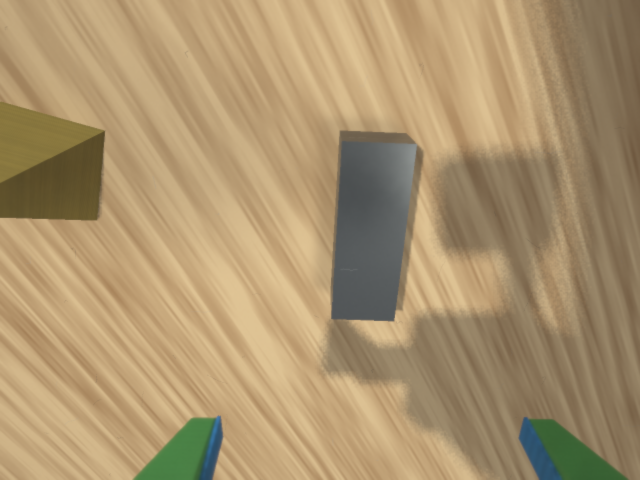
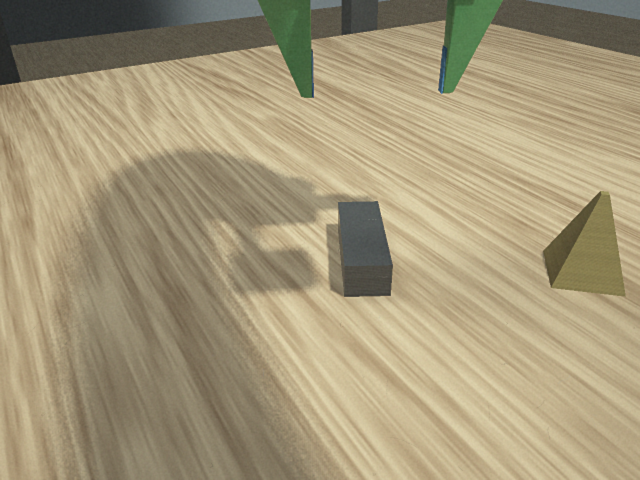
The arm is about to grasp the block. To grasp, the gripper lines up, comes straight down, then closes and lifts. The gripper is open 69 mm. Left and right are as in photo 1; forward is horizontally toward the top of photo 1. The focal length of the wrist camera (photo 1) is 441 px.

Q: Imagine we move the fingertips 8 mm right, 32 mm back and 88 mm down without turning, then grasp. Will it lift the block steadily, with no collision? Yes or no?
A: No

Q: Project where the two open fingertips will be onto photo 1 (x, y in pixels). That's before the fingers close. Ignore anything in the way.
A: (287, 323) and (443, 323)
